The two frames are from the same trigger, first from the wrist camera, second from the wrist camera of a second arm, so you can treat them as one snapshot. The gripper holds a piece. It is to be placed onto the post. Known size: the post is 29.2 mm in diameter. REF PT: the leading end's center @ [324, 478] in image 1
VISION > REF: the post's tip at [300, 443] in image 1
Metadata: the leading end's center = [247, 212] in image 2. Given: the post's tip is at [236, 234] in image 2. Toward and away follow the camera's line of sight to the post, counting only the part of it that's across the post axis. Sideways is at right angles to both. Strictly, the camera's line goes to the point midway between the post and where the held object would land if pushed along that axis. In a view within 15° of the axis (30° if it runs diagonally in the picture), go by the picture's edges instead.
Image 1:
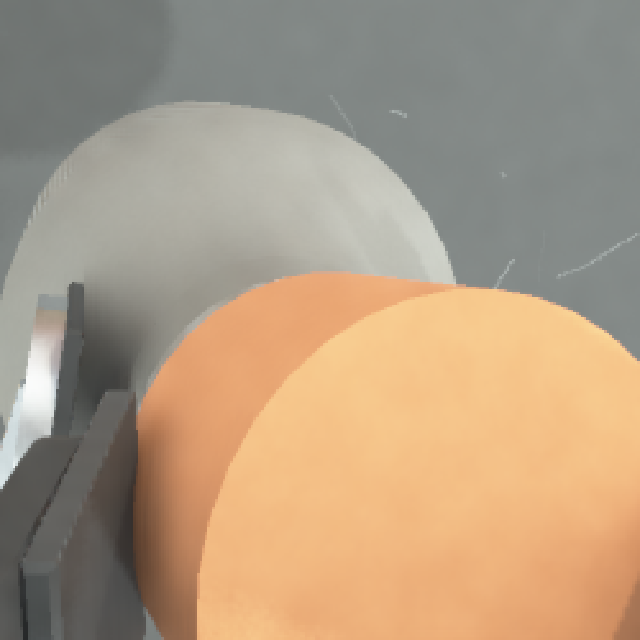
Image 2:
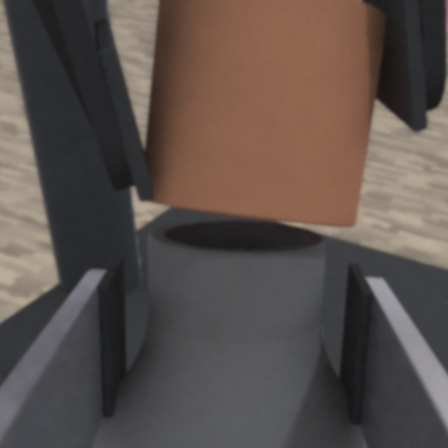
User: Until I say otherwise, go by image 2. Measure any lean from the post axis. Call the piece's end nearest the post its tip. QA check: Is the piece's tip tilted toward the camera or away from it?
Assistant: The tip is tilted 7° toward the camera.

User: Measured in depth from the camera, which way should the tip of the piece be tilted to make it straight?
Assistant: Away from the camera

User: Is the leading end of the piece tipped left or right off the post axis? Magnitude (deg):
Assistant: left, 5 degrees

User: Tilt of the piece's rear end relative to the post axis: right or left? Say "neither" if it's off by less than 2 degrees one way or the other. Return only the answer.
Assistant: right

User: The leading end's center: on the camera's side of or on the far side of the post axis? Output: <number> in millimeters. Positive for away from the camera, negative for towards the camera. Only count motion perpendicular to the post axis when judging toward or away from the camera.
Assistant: -1.7

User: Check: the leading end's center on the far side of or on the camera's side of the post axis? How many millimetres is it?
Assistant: camera's side, 1.7 mm

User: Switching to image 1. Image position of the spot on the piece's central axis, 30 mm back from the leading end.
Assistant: [471, 573]

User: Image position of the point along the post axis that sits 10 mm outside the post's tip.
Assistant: [322, 480]

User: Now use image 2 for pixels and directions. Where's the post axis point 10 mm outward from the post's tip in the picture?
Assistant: [238, 172]

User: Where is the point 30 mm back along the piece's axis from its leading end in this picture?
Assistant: [272, 13]

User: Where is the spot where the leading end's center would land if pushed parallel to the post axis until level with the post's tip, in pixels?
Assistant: [246, 237]

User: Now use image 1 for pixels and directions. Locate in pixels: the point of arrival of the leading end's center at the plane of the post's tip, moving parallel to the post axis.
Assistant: [315, 464]

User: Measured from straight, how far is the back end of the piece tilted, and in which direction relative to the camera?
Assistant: 2°, toward the camera

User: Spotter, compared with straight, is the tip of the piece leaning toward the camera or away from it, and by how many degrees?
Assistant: Away from the camera, 2°

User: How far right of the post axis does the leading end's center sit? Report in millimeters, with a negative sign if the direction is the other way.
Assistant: 0.2
